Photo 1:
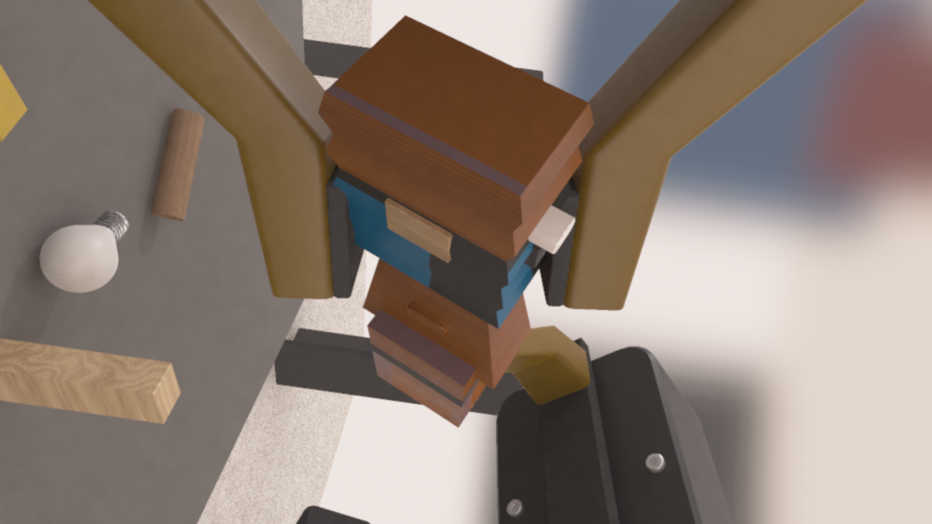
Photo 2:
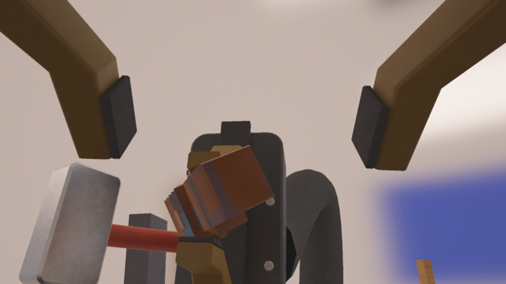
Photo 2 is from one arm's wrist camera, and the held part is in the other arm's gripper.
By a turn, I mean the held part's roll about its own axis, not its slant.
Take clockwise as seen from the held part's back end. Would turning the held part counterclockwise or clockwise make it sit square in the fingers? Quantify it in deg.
31° counterclockwise
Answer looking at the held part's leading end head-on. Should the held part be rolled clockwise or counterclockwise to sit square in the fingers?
Clockwise
